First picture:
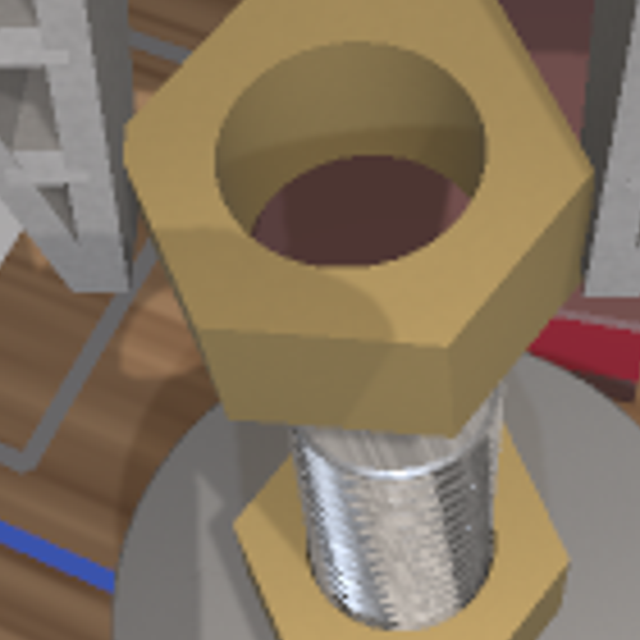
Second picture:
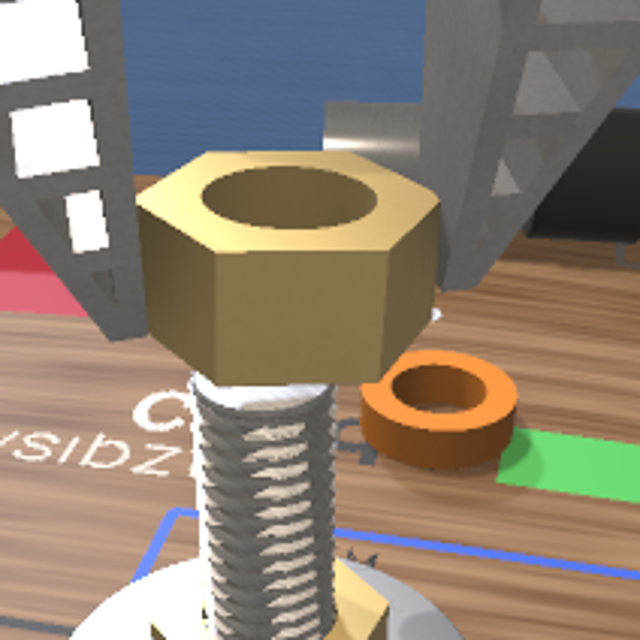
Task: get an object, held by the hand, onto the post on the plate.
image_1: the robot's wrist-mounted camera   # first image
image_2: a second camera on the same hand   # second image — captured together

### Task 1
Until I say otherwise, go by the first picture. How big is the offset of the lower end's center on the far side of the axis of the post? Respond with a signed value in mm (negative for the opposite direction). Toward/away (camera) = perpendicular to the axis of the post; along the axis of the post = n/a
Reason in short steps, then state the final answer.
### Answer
The first picture: lower end at x=366, y=257, post at x=391, y=376
The second picture: lower end at x=285, y=322, post at x=263, y=374
Let g be the gap along the axis, d the offset away from the first picture's camera, and s the offset to the right in the first picture
s ≈ -1.2 mm
In the first picture it looks 8.1 mm out along the axis: 0.43 g + 0.9 d + 0.01 s = 8.1
In the second picture it looks 5.2 mm out along the axis: 0.86 g - 0.49 d - 0.12 s = 5.2
Solving: g = 8.7 mm, d = 4.9 mm
So: 4.9
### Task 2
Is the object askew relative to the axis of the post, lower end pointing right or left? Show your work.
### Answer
Lower end at x=366, y=257
10 mm back along its center line: x=354, y=181
If it were straight, that would be at x=360, y=180
The difference has a component of 6.3 px left
At about 16.09 px/mm, that's 6.3 / 16.09 = 0.4 mm
Its top leans asin(0.4 / 10) = 2° that way, so its lower end points right
So: Right
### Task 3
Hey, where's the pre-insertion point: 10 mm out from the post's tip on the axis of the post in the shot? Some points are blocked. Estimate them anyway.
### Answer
x=388, y=310
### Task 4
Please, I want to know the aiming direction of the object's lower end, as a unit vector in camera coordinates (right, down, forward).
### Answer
[0.05, 0.22, 0.97]
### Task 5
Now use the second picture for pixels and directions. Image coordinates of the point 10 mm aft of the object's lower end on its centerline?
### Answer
x=288, y=230
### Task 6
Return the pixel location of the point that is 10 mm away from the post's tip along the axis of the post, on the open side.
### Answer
x=260, y=290
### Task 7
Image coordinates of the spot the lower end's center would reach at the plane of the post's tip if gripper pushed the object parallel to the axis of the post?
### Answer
x=286, y=395
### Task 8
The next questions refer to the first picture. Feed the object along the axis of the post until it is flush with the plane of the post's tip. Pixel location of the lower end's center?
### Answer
x=370, y=316
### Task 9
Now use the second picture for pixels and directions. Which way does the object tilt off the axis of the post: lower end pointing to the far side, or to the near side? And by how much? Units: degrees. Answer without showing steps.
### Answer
Near side, 1°
